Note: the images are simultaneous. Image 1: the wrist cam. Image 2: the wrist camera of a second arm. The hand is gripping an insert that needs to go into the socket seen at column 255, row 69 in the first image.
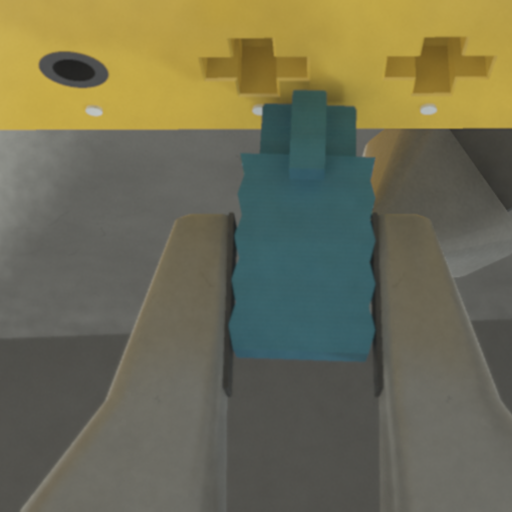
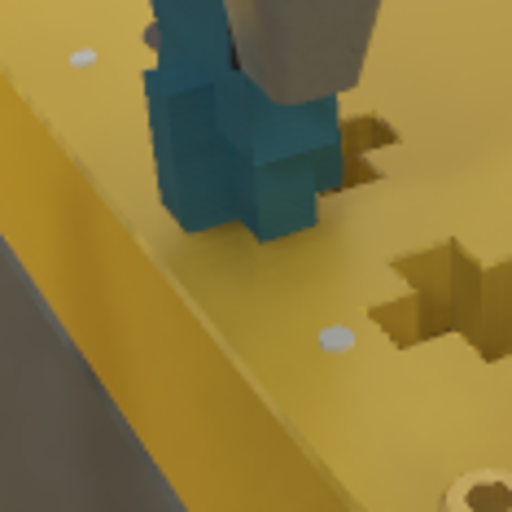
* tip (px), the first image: (309, 112)
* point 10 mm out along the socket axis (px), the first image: (252, 148)
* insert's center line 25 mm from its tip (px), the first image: (302, 313)
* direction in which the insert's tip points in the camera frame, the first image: [0.03, -0.94, 0.34]
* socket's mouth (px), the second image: (312, 147)
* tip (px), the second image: (253, 197)
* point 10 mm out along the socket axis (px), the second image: (305, 17)
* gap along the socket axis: 1.5 mm
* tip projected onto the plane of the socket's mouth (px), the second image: (255, 217)
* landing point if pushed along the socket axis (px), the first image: (309, 101)

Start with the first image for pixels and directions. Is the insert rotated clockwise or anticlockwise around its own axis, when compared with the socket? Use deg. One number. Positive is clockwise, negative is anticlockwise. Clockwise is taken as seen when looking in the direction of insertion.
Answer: 1

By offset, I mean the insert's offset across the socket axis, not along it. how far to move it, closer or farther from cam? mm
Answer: closer, 6.9 mm

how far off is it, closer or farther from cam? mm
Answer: farther, 6.9 mm

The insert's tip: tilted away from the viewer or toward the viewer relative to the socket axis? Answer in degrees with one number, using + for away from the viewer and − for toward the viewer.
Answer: -1

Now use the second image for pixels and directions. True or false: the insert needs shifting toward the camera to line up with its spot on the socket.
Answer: False

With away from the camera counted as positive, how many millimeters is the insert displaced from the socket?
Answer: -8.5 mm
